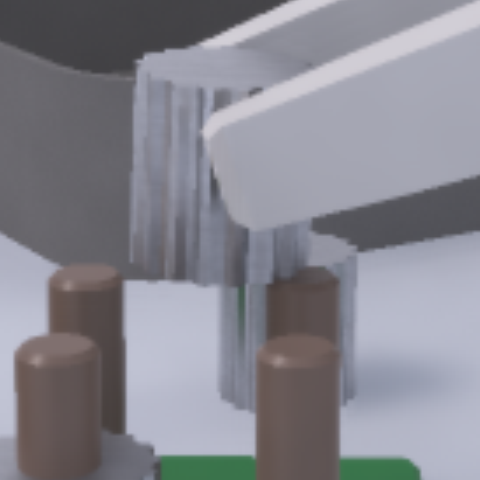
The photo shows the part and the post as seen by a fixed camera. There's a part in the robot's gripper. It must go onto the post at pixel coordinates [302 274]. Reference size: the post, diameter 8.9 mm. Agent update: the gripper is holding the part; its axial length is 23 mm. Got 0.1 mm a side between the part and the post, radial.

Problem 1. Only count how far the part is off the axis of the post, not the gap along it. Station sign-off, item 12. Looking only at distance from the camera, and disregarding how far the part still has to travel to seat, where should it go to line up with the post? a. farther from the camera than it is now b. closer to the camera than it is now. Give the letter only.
b
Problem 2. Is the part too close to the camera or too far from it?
Too far
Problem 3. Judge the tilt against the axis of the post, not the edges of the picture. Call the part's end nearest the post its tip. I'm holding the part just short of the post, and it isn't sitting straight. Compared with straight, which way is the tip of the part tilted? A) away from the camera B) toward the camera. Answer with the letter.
A
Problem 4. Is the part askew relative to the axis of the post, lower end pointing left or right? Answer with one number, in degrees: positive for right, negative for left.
-2
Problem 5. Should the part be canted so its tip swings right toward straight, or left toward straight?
Right
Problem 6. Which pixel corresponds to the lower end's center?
(220, 256)
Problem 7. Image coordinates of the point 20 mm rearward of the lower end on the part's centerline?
(226, 94)
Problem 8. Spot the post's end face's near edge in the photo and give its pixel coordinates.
(302, 284)
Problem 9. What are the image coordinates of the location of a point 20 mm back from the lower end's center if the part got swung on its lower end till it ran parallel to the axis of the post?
(220, 92)
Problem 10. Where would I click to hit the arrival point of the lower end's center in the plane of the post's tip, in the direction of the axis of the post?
(220, 262)
